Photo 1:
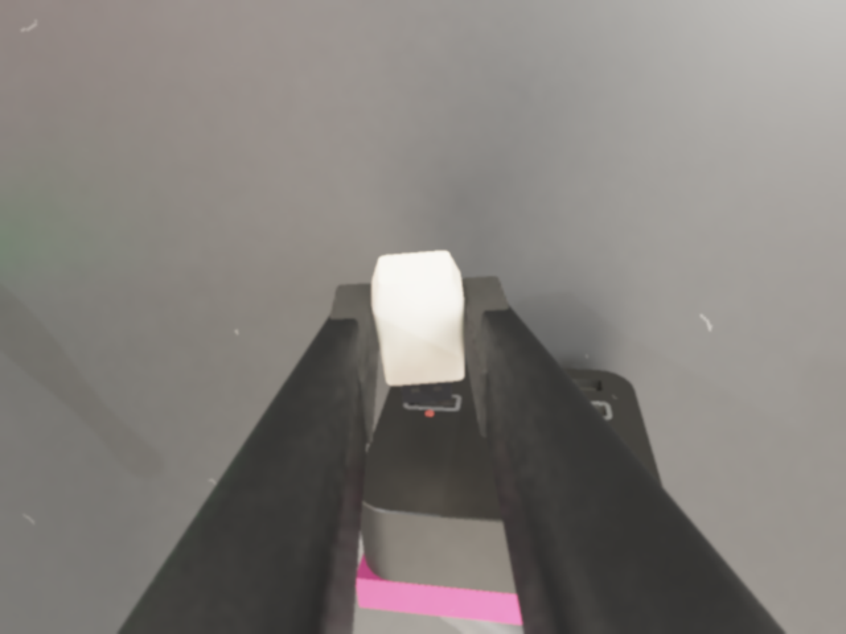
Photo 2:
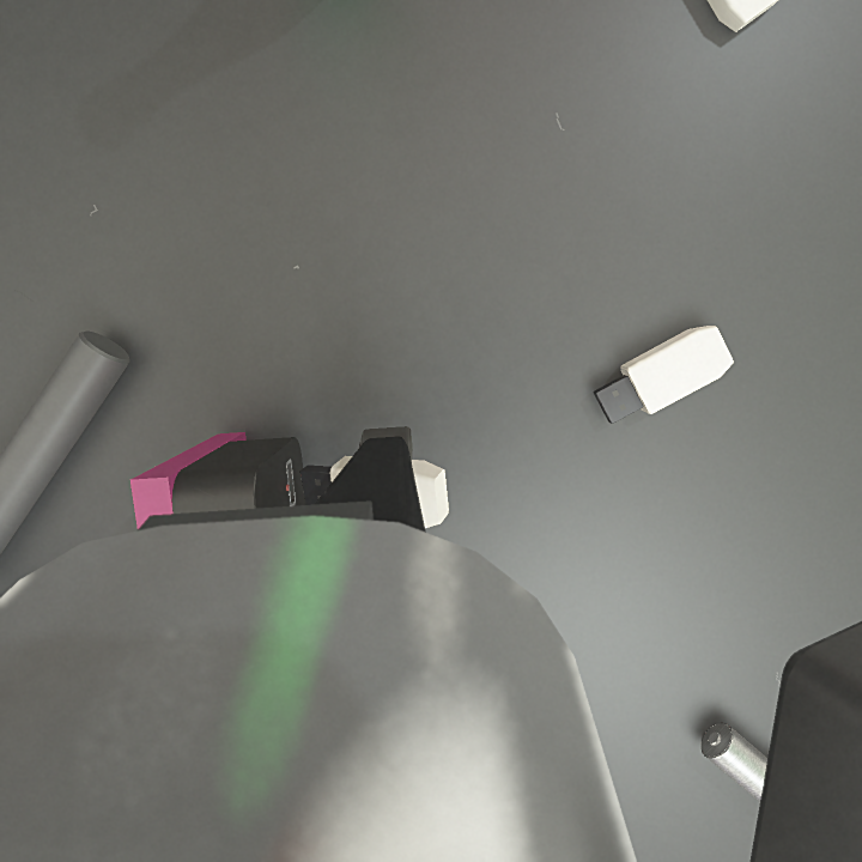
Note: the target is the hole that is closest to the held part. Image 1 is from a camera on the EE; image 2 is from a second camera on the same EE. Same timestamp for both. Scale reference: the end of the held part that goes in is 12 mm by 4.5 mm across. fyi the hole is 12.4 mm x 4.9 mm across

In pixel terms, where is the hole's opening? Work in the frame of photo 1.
(432,401)
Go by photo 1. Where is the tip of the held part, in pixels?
(427,394)
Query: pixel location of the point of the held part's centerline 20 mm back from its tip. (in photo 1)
(422,344)
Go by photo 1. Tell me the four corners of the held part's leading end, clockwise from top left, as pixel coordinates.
(402,389), (450,385), (452,400), (403,404)
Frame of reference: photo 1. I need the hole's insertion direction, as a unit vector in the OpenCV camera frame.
[0.05, 0.89, 0.46]
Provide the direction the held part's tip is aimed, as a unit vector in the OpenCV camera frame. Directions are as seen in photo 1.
[0.06, 0.66, 0.75]
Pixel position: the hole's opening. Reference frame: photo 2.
(290,483)
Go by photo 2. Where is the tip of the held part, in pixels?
(306,485)
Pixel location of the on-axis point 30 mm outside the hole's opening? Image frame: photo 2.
(387,477)
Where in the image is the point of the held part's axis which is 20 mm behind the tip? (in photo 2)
(365,490)
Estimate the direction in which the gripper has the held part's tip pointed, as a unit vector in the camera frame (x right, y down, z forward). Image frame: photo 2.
[-0.93, -0.04, 0.38]
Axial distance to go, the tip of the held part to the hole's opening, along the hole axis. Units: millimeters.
6 mm
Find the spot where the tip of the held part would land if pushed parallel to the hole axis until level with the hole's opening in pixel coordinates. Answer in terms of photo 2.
(286,487)
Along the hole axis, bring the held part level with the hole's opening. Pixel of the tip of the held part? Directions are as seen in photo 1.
(428,414)
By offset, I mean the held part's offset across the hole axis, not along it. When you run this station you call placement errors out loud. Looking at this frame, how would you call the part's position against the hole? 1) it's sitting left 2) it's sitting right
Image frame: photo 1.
1
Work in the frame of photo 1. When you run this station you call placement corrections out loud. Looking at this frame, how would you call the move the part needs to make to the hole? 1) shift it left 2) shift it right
2
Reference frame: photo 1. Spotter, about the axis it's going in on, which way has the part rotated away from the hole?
Counterclockwise
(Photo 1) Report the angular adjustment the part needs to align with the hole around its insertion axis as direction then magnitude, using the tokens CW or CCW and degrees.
CW 11
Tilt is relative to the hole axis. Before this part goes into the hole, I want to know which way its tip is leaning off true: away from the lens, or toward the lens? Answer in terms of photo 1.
Away from the lens
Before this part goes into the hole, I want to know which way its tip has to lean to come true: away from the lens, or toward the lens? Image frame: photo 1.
Toward the lens
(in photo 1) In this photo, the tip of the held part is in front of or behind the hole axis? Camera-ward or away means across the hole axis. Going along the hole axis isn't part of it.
in front
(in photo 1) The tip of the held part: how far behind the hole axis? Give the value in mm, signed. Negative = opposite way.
-5
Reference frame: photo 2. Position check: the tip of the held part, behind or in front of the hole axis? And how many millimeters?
in front, 6 mm
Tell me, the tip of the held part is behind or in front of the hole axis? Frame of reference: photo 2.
in front
